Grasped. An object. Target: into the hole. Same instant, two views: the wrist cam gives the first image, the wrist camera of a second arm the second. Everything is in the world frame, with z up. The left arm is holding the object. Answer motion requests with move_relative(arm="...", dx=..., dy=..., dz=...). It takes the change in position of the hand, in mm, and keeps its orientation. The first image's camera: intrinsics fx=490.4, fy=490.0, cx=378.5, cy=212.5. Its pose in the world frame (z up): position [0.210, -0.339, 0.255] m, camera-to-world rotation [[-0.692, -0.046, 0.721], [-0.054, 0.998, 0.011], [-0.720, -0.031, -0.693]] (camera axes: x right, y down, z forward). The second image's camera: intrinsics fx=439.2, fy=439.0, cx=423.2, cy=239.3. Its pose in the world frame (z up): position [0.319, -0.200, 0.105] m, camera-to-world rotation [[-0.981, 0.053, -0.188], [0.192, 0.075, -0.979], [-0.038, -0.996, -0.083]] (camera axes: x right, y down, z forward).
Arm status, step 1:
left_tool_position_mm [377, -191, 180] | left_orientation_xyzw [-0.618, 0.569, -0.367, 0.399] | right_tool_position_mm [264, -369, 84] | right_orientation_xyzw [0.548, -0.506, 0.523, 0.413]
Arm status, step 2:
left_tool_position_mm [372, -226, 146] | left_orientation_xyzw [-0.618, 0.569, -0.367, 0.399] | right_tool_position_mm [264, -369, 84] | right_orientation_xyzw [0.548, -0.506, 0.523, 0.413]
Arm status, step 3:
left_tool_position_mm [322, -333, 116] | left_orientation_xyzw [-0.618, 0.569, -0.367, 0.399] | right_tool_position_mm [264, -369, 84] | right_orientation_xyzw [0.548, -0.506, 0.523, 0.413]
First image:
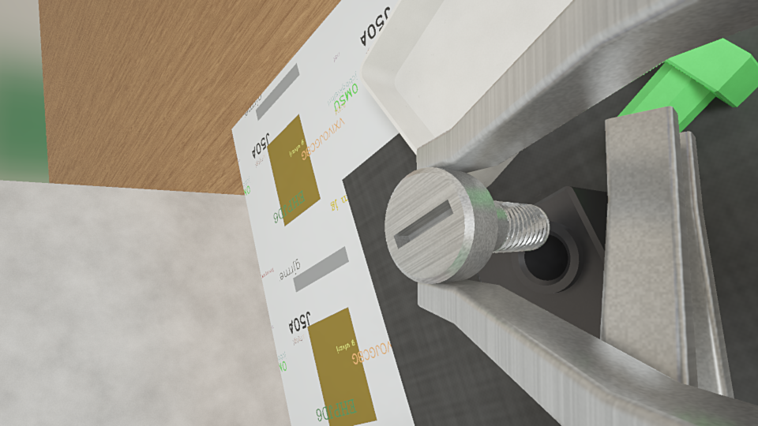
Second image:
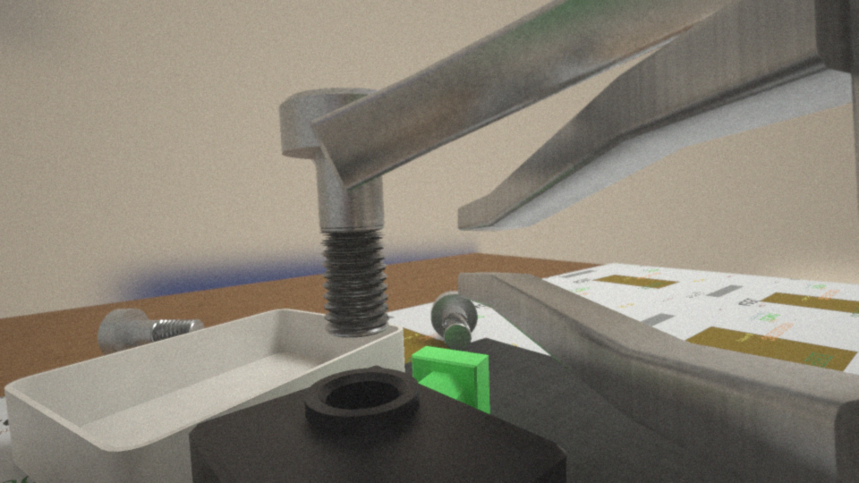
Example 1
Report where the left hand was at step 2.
[372, -226, 146]
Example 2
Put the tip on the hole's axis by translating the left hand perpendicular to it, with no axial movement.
move_relative(arm="left", dx=0, dy=13, dz=0)
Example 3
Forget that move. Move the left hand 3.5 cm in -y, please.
move_relative(arm="left", dx=0, dy=-35, dz=0)
